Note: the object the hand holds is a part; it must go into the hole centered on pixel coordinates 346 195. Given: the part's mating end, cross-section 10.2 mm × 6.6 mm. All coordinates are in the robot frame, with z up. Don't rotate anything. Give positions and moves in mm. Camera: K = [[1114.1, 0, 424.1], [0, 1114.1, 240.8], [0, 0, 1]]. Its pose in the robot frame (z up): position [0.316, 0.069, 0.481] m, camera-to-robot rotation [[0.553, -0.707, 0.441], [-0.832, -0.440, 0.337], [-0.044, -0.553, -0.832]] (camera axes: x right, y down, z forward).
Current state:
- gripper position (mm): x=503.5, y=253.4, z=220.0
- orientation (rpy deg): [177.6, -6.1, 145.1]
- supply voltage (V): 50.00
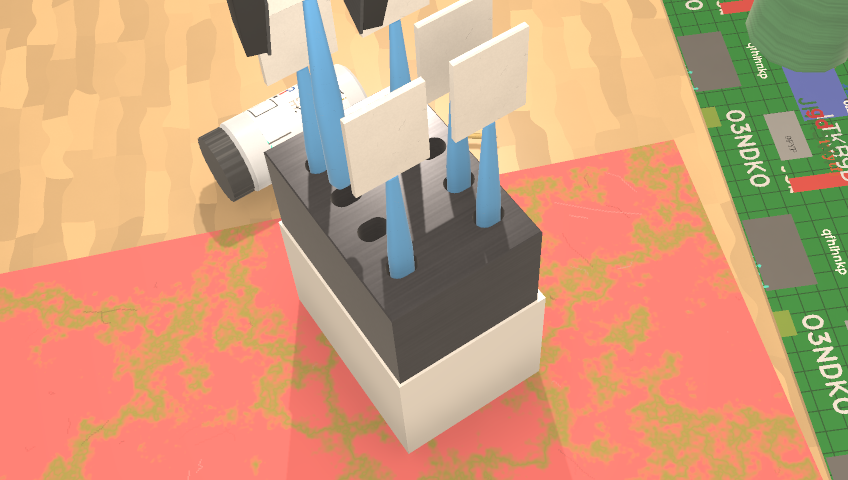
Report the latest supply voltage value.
50.00 V
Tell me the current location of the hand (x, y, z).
x=503.5, y=253.4, z=220.0
